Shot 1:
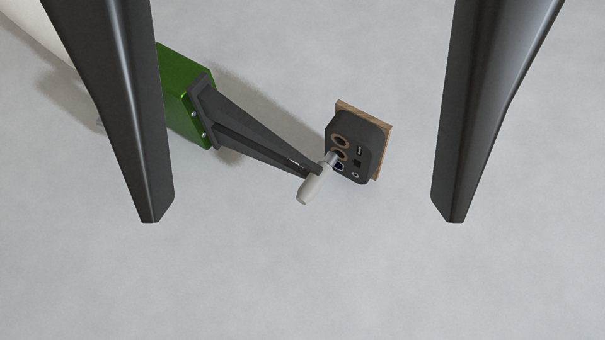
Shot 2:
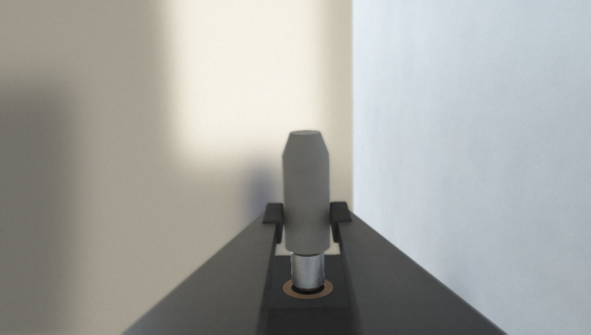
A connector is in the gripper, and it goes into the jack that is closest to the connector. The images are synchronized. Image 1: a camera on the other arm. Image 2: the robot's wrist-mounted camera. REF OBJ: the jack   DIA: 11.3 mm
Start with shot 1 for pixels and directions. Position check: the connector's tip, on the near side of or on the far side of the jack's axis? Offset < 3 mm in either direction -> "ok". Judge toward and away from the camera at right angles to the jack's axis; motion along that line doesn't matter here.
ok
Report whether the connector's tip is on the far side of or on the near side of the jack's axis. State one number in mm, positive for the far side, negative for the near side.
1.0
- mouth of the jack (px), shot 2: (307, 287)
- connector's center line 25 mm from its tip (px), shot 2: (306, 213)
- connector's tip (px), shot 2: (308, 285)
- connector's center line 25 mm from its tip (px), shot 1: (318, 176)
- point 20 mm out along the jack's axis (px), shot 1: (326, 171)
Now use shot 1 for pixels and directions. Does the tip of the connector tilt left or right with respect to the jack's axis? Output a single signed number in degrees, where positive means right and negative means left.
0
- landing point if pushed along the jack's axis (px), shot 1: (335, 152)
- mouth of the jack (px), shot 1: (338, 153)
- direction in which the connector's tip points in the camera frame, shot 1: [0.55, -0.75, 0.36]
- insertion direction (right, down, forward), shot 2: [0.03, 0.98, 0.22]
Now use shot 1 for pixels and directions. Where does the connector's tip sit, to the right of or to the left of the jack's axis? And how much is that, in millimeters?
3.1 mm left
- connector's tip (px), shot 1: (334, 154)
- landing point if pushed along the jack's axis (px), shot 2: (308, 291)
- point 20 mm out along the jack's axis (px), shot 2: (306, 230)
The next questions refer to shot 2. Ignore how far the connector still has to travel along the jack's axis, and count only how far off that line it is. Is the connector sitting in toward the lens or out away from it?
in
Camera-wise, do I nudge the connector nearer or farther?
farther
